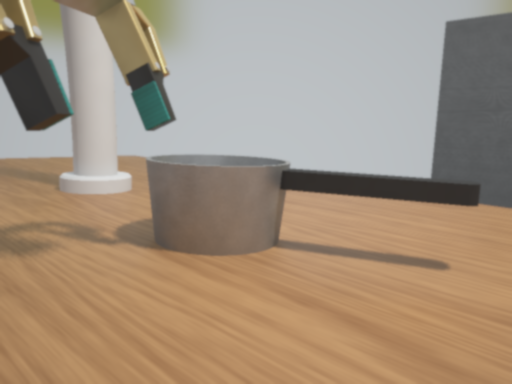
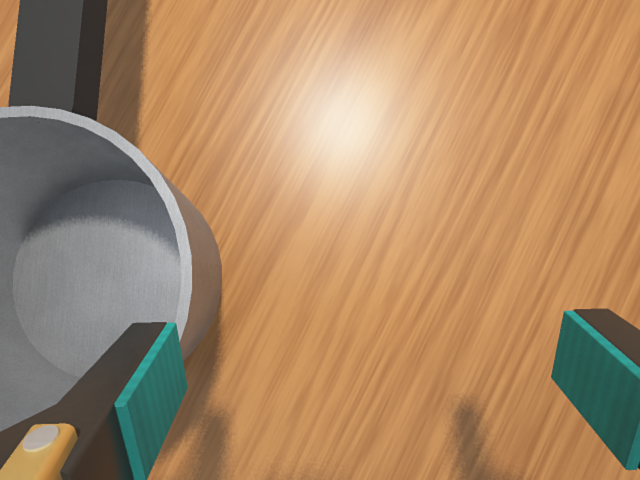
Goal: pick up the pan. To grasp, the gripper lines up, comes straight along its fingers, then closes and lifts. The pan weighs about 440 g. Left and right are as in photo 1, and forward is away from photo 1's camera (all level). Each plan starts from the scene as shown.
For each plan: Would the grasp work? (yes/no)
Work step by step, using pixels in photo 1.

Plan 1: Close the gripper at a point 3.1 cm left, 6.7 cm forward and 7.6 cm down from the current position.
Open fingertips: (60, 242) and (137, 215)
Their height above the table: 1.3 cm
Way in: clear.
Between the pads: nothing. They close 1.0 cm to the side of it.
Answer: no

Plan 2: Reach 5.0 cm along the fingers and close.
Open fingertips: (99, 222) and (185, 195)
Their height above the table: 4.4 cm
Way in: a finger hits the pan at (166, 163).
Answer: no
